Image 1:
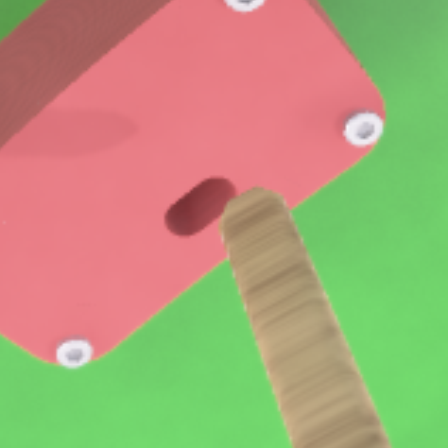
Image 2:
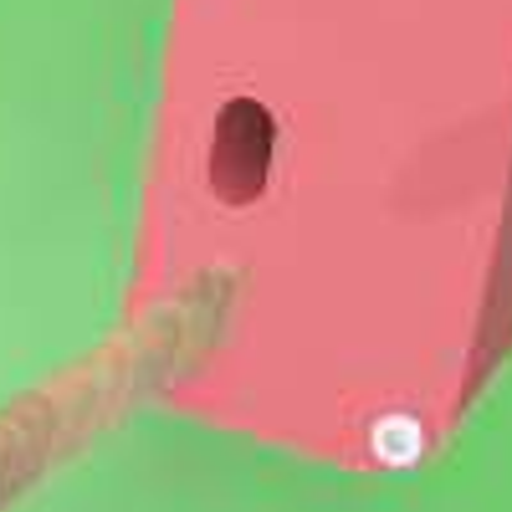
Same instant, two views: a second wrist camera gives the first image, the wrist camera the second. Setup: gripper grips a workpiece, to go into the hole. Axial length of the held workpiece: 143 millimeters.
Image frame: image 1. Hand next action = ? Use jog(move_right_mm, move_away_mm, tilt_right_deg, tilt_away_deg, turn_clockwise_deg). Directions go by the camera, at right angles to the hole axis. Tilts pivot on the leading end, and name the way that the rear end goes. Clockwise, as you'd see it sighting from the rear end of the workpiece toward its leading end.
jog(-6.7, 10.3, 0, 0, -10)
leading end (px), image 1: [245, 200]
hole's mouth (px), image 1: [200, 207]
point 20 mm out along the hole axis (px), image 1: [223, 280]
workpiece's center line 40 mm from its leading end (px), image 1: [319, 389]
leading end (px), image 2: [227, 291]
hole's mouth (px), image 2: [240, 152]
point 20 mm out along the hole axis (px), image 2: [173, 191]
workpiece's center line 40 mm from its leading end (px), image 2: [60, 414]
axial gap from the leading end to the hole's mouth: 17.1 mm
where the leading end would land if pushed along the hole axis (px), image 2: [281, 251]
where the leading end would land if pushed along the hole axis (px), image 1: [223, 141]
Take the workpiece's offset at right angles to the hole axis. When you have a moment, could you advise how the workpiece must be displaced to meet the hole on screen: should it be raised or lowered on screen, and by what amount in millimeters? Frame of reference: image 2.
Raised, 10.9 mm
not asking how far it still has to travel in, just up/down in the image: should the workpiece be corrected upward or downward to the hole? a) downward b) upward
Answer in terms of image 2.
b
